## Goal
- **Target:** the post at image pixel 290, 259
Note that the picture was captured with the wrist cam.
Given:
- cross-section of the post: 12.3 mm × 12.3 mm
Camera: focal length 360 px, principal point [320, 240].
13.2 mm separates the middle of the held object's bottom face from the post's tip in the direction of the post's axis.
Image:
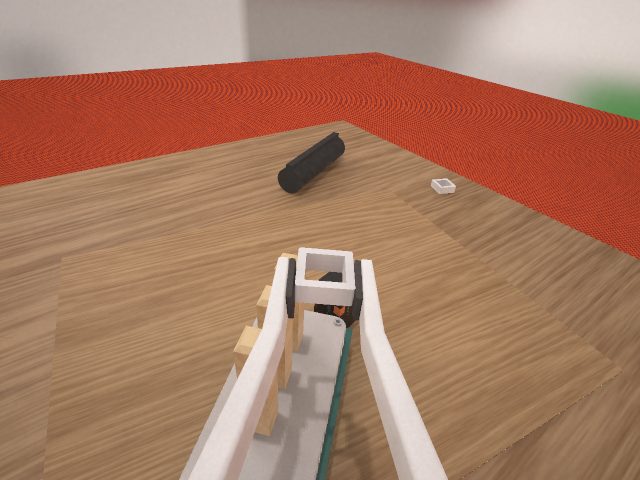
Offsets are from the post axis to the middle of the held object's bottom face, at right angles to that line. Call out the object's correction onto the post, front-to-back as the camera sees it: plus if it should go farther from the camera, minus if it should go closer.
+29.7 mm
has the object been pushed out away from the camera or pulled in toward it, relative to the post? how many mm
pulled in toward the camera, 29.7 mm
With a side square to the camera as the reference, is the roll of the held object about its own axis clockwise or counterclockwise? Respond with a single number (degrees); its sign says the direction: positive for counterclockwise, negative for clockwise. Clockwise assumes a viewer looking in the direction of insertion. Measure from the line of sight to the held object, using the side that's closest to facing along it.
+4.2
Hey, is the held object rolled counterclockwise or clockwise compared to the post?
Counterclockwise
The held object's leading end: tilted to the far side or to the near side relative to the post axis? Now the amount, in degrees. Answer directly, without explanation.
Far side, 0.5 degrees
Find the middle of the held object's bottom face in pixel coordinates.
[323, 284]
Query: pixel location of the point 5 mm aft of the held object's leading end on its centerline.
[324, 274]
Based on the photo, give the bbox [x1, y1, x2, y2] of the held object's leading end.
[293, 263, 352, 307]
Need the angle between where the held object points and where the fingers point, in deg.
100.2 degrees
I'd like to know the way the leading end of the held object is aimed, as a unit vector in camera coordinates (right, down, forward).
[-0.09, 0.80, 0.60]
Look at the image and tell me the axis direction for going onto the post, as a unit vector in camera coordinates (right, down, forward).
[-0.06, 0.80, 0.59]
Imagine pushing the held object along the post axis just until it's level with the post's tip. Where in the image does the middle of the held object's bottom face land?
[321, 307]
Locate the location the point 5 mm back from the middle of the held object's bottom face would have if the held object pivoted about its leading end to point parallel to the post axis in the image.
[324, 274]
